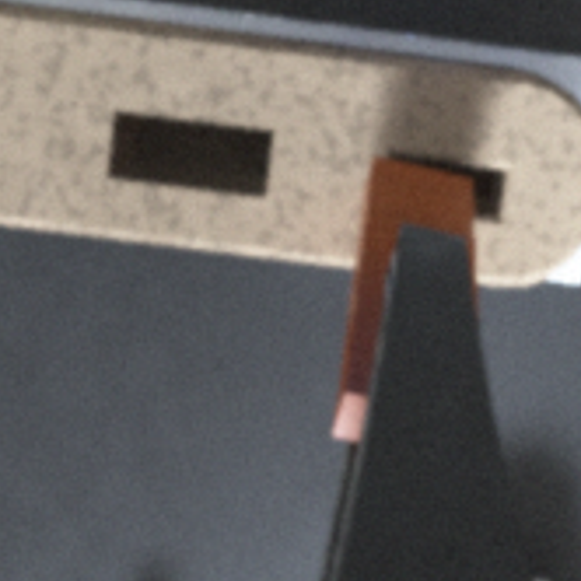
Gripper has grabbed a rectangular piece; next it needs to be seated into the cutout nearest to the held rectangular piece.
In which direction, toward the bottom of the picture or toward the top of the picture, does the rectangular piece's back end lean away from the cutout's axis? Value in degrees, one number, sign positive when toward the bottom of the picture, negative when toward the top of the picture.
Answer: 17
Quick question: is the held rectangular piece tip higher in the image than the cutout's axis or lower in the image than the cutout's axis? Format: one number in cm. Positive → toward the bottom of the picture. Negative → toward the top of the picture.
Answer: -0.06
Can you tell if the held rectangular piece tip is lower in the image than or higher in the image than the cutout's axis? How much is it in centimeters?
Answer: 0.06 cm higher
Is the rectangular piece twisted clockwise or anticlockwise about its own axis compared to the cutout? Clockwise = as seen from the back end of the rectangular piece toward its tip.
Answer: clockwise
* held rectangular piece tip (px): (418, 183)
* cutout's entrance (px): (447, 187)
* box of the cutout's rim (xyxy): [388, 155, 507, 218]
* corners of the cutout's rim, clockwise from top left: (394, 155), (507, 170), (500, 218), (388, 204)
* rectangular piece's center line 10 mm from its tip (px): (416, 216)
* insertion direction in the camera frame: [-0.03, -0.08, 1.00]
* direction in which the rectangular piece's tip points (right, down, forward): [0.00, -0.37, 0.93]
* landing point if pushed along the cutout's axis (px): (418, 182)
